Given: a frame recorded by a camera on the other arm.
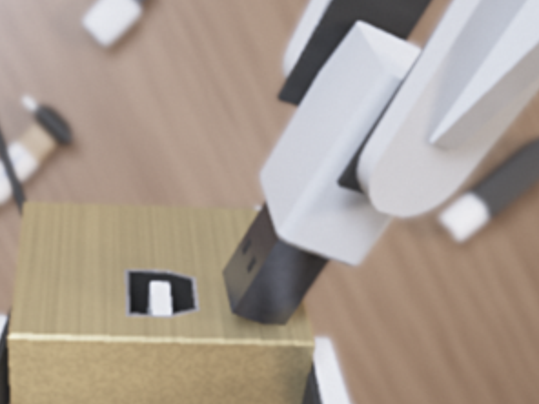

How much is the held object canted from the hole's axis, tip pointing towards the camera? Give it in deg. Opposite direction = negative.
5
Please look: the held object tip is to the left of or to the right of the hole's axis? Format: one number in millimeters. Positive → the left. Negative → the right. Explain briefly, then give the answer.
Tip at (252, 303), hole at (161, 293)
Gap along the axis ≈ 1.4 mm
Pushed straight in, it lands at (251, 312)
Its miss has a component of 91.7 px to the right
Scale that way ≈ 8.46 px/mm
Offset = 91.7 / 8.46 = 10.8 mm
So: -10.8
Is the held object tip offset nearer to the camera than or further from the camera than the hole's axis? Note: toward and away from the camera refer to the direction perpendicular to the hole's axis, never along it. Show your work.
Tip at (252, 303), hole at (161, 293)
Gap along the axis ≈ 1.4 mm
Pushed straight in, it lands at (251, 312)
Its miss has a component of 8.4 px nearer to the camera
Scale that way ≈ 5.12 px/mm
Offset = 8.4 / 5.12 = 1.6 mm
So: Nearer
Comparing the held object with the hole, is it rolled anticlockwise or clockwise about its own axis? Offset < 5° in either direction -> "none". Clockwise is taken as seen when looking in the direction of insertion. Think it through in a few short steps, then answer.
Across its tip, its midline runs from (225, 293) to (279, 312)
Matched to the hole, that would run from (225, 293) to (280, 312)
So it's rolled about 2° anticlockwise
So: none
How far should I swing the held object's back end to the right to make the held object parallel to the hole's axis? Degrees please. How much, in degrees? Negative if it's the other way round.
-21
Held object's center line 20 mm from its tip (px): (345, 160)
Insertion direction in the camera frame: [-0.05, 0.74, 0.67]
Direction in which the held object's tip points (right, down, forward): [-0.41, 0.70, 0.59]
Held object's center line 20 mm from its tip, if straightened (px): (279, 148)
